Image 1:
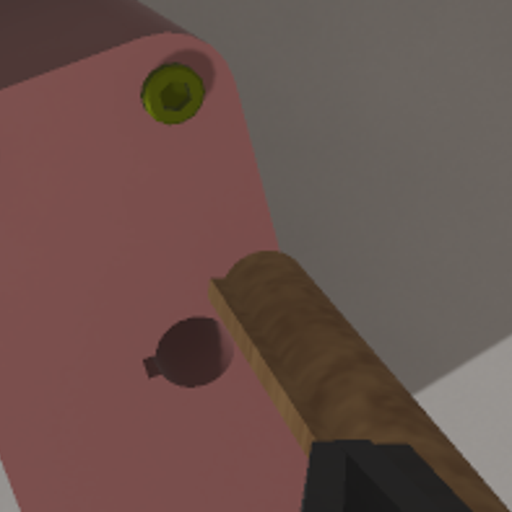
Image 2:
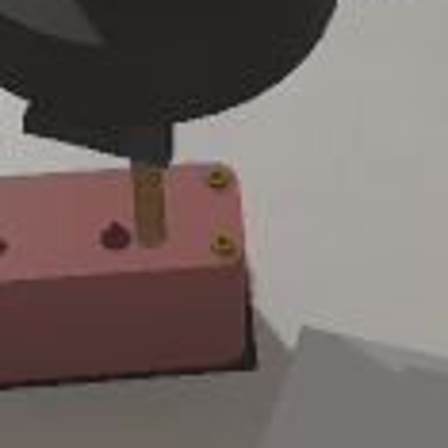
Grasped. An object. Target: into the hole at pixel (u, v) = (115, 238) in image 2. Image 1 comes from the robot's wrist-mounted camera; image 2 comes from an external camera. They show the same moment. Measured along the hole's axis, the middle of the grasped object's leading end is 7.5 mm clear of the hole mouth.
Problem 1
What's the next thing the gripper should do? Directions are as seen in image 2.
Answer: Tilt the object's rear end 3° toward the viewer, pivoting on its tip. Turn it 21° anticlockwise, as seen from its rear end. Shift the object 8.3 mm to the left and 5.8 mm away from the viewer. Then push it straight in.
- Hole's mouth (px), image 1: [195, 352]
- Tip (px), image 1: [262, 287]
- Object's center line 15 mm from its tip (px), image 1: [323, 368]
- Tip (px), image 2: [151, 238]
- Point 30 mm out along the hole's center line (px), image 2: [110, 163]
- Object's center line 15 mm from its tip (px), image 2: [148, 198]
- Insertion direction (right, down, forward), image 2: [-0.07, 0.55, 0.83]
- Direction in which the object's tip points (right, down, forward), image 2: [-0.06, 0.59, 0.80]
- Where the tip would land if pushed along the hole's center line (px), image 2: [152, 256]
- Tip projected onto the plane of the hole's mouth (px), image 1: [234, 256]
